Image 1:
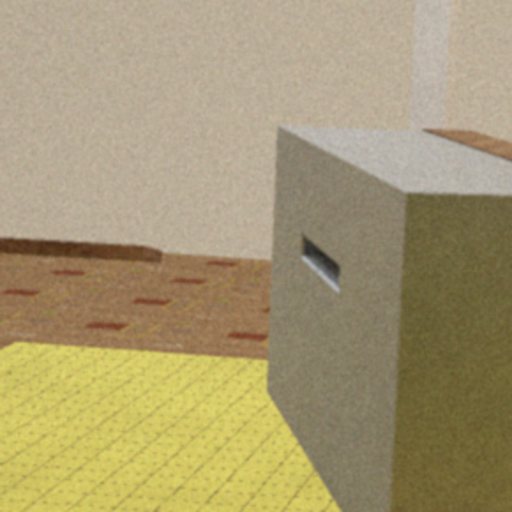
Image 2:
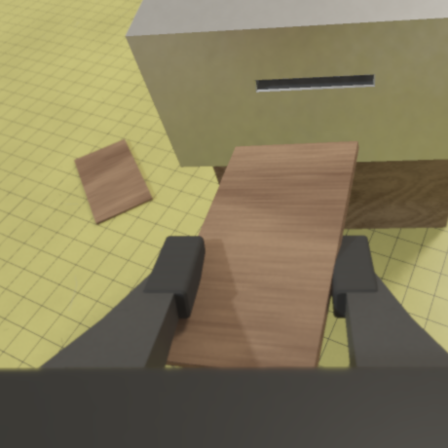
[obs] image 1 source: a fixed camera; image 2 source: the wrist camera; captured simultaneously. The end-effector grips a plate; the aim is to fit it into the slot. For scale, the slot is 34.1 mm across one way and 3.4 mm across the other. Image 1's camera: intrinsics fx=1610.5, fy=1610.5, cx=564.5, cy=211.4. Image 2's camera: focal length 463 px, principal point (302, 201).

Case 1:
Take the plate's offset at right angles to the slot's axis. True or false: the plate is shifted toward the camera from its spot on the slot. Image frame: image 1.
False
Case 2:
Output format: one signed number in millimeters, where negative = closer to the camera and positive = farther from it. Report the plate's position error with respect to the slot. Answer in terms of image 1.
4.3
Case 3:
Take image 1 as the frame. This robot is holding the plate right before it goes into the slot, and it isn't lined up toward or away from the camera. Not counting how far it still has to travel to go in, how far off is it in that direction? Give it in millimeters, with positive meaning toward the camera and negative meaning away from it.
-4.3 mm
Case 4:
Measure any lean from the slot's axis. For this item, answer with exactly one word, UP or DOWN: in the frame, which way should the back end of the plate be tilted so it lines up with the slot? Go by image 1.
DOWN
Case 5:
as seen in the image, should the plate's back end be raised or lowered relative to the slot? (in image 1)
it should be lowered.
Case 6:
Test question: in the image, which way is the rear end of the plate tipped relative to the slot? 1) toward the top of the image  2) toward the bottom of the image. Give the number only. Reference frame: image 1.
1
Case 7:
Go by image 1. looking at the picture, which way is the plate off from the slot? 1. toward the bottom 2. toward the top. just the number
2
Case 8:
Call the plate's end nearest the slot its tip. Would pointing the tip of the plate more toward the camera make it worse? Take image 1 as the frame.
Yes
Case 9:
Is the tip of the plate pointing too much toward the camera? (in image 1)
Yes
